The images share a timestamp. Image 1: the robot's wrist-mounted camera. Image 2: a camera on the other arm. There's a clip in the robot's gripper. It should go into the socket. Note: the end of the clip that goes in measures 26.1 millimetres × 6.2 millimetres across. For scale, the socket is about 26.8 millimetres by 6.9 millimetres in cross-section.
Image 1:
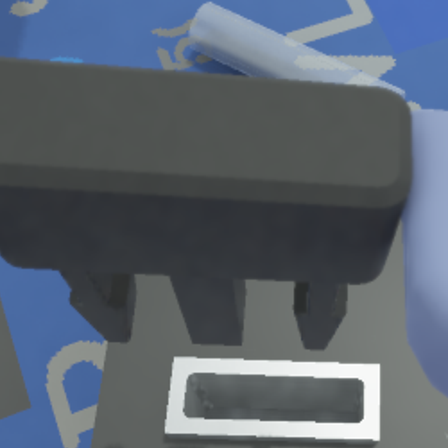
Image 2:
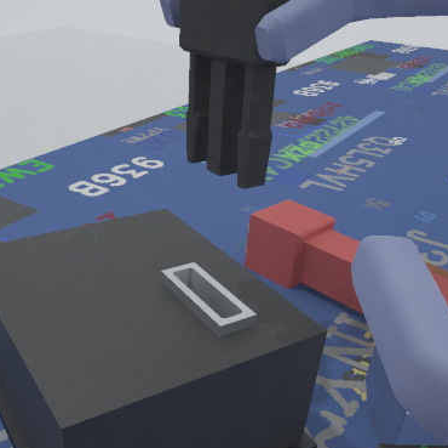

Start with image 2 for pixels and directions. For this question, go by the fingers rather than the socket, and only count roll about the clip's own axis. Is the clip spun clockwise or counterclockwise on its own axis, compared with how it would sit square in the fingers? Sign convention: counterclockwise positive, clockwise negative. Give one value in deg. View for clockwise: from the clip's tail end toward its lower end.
0
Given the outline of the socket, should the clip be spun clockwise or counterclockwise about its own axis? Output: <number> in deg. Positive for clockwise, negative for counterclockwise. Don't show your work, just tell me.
1
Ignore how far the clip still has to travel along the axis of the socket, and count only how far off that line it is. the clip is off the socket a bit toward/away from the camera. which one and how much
toward, 3.9 mm
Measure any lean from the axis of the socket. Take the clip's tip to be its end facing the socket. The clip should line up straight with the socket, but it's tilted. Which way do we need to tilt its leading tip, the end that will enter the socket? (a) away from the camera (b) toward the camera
a
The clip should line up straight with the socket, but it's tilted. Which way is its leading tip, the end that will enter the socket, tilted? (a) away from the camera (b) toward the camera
b
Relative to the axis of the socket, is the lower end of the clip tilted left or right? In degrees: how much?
Right, 1°
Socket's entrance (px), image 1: (275, 398)
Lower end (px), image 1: (220, 318)
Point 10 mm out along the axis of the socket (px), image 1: (272, 381)
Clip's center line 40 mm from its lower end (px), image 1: (180, 129)
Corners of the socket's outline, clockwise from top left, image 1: (187, 372), (365, 378), (364, 424), (181, 418)
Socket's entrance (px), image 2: (206, 291)
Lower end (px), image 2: (223, 172)
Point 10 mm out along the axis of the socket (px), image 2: (208, 259)
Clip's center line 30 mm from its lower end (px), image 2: (232, 27)
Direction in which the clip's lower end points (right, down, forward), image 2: [-0.02, 0.84, 0.55]
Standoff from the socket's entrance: 35.6 mm
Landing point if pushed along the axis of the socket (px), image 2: (213, 299)
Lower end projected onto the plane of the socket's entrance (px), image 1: (246, 393)
